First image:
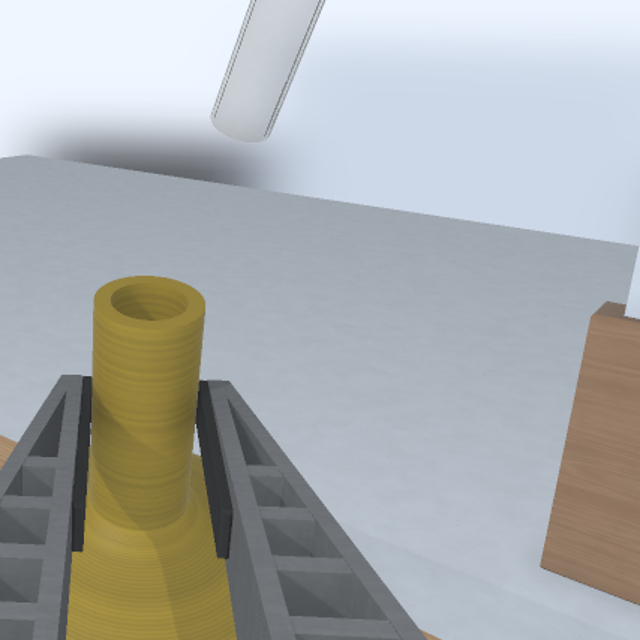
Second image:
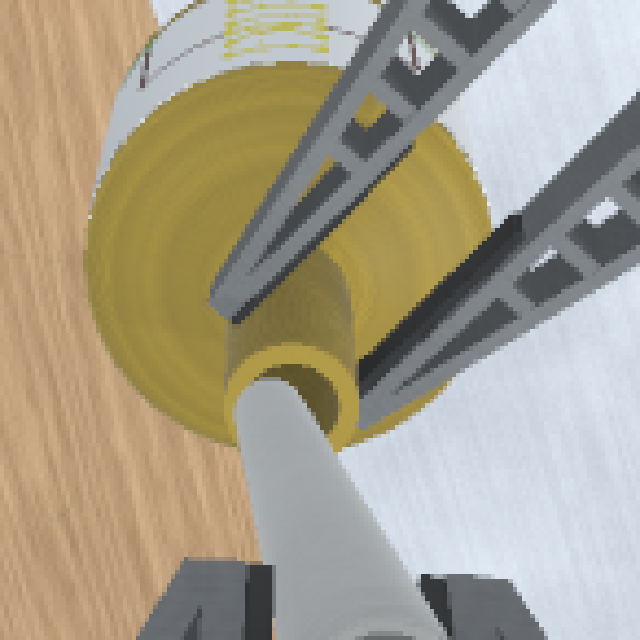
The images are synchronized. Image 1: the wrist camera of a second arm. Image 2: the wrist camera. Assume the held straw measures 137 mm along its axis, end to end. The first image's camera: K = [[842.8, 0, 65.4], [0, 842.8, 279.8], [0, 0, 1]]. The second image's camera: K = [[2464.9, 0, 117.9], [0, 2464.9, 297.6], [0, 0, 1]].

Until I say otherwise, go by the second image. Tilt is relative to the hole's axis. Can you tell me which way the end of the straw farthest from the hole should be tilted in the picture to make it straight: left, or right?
Left

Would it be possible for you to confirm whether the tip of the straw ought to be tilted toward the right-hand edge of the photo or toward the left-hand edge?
It ought to be tilted toward the right-hand edge.

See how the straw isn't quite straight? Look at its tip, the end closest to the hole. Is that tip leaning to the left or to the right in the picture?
Left

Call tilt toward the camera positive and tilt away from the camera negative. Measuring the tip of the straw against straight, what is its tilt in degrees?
-19°

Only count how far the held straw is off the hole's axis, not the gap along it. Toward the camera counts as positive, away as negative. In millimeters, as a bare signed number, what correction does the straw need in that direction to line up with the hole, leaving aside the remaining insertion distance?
-9.8

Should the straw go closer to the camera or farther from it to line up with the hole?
Farther

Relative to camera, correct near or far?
Far

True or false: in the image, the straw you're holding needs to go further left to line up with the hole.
False

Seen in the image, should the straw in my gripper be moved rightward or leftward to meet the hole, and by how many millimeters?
Rightward, 2.0 mm

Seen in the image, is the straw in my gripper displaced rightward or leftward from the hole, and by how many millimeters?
Leftward, 2.0 mm
